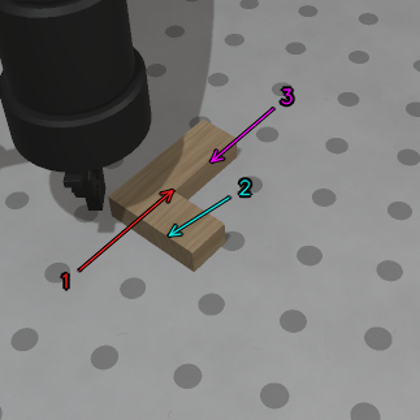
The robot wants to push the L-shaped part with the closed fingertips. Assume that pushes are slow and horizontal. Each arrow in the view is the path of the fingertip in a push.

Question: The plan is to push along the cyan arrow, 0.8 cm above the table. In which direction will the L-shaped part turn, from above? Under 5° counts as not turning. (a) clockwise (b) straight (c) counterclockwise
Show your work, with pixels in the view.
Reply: The push goes from [229, 197] to [169, 235].
In the view, it goes mostly left.
The center of mass is at [177, 192].
The push's line passes below the center of mass.
Pushing left, below the center of mass, turns it clockwise.
Answer: a
